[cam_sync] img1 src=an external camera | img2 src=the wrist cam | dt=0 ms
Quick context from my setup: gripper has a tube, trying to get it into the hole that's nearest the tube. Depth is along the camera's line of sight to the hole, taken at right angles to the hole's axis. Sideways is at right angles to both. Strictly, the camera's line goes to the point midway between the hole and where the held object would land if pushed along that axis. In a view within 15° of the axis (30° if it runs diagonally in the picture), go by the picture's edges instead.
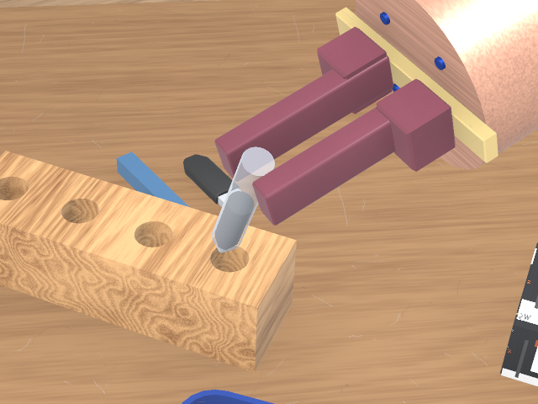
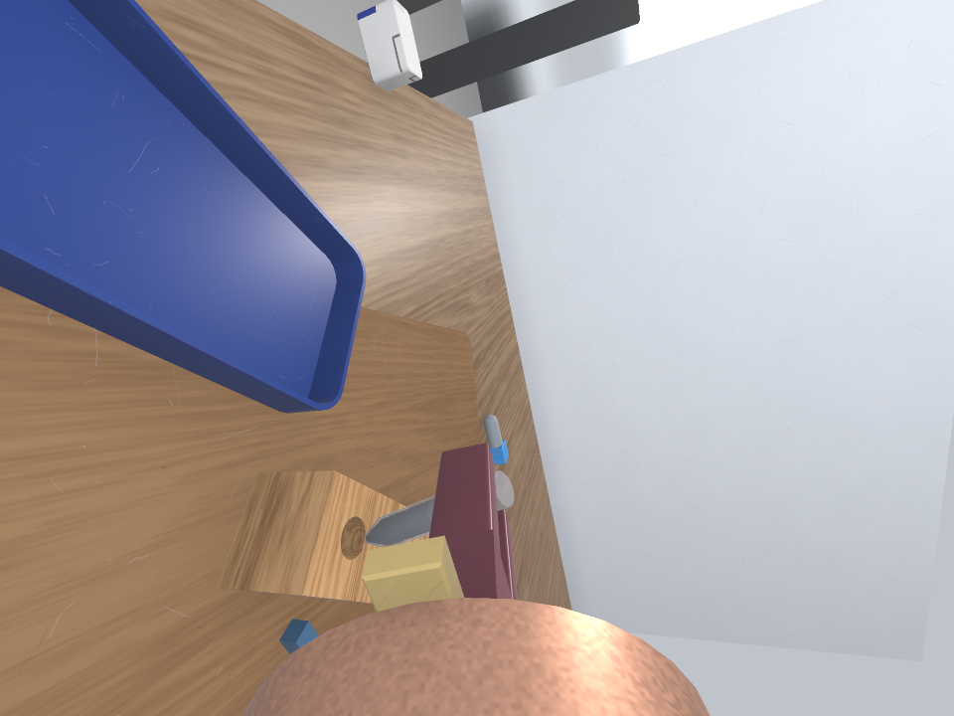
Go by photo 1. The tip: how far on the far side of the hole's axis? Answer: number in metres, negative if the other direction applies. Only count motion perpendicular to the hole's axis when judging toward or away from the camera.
+0.001

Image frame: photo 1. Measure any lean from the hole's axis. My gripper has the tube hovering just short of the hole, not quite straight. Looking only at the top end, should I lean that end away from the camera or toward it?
Away from the camera.

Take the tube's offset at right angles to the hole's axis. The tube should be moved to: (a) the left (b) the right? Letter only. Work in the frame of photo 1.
b

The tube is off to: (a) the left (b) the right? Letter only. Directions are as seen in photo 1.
a

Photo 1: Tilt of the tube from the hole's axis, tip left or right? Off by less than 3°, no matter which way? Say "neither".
left

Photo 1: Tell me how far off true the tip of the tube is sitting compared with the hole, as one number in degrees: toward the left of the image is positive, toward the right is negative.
11°
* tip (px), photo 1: (221, 249)
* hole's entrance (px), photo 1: (229, 258)
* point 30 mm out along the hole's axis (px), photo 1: (230, 203)
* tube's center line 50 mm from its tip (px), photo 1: (247, 187)
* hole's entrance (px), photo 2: (353, 537)
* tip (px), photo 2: (366, 538)
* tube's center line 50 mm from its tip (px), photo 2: (461, 504)
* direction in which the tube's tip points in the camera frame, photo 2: [-0.79, 0.44, 0.43]
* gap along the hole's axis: 0.004 m
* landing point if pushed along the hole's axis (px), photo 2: (358, 538)
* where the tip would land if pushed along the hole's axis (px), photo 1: (221, 256)

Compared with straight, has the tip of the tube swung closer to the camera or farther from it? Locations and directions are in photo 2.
farther
